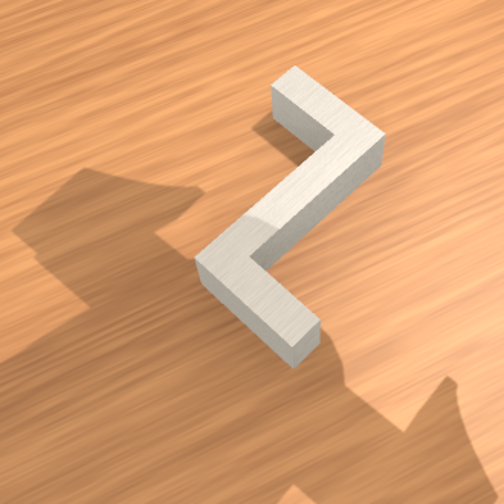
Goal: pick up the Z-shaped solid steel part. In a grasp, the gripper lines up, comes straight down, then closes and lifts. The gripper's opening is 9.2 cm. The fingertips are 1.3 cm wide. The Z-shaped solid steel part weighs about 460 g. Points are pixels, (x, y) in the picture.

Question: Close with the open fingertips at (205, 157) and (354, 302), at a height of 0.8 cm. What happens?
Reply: It's held firmly, and lifts cleanly.
